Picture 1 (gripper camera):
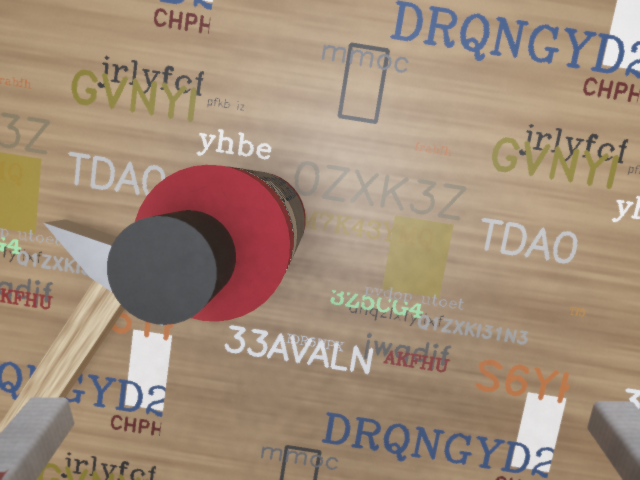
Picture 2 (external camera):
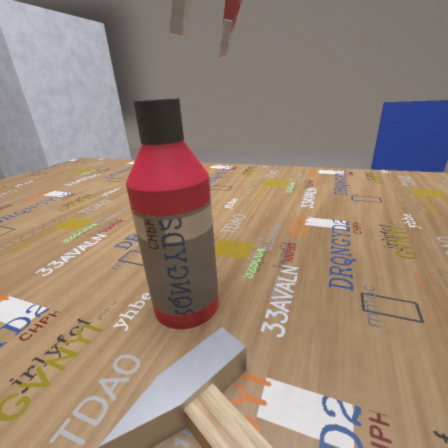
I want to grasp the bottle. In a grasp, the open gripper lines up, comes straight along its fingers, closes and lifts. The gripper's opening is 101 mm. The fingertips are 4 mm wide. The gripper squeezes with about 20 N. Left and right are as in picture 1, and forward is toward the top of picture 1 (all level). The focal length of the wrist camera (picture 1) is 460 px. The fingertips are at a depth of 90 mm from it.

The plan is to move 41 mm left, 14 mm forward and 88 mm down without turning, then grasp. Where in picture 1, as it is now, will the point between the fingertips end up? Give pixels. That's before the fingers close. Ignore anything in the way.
(221, 263)

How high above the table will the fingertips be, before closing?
105 mm

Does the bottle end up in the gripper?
Yes

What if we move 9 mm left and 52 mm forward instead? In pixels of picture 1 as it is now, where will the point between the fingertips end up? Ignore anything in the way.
(281, 140)

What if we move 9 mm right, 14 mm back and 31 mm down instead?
(361, 402)
